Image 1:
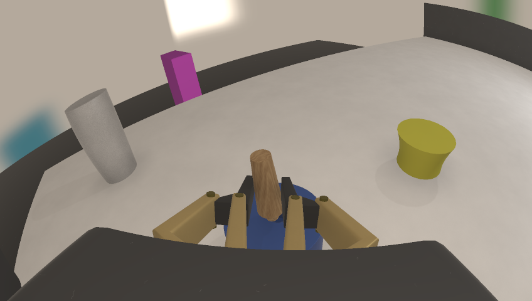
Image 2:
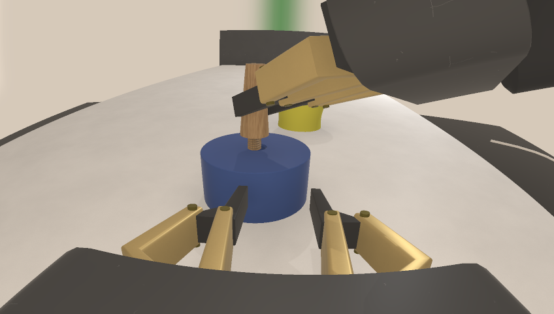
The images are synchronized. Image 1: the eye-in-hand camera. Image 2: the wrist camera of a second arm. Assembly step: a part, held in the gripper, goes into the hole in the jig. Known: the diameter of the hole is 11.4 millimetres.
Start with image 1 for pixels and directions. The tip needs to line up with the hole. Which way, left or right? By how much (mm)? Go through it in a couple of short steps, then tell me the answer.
Tip at (272, 216), hole at (278, 215)
Gap along the axis ≈ 0.4 mm
Pushed straight in, it lands at (272, 217)
Its miss has a component of 5.8 px left
Scale that way ≈ 1.31 px/mm
Offset = 5.8 / 1.31 = 4.4 mm
Final answer: right, 4.4 mm
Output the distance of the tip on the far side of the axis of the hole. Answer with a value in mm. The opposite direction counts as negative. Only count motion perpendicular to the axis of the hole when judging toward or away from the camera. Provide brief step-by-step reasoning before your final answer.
Image 1: tip at (272, 216), hole at (278, 215)
Image 2: tip at (254, 148), hole at (257, 146)
Let g be the gap along the axis, d the offset away from image 1's camera, and s the offset to the right in image 1
s ≈ -4.4 mm
In image 1 it looks 0.0 mm out along the axis: 0.62 g + 0.78 d + 0.02 s = 0.0
In image 2 it looks -0.9 mm out along the axis: 0.94 g + 0.2 d + 0.29 s = -0.9
Solving: g = 0.5 mm, d = -0.2 mm
Final answer: -0.2
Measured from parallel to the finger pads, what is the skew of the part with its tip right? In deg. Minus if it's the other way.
9
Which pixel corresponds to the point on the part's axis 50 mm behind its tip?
(262, 166)
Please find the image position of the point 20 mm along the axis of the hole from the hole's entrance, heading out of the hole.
(275, 198)
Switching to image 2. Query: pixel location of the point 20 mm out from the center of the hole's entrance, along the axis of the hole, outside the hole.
(258, 119)
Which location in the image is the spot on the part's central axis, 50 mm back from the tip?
(255, 76)
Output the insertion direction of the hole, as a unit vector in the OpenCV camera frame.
[-0.03, 0.92, 0.39]
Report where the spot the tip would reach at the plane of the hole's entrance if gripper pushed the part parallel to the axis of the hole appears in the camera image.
(254, 148)
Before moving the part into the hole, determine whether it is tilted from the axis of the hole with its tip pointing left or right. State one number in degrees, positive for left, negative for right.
0
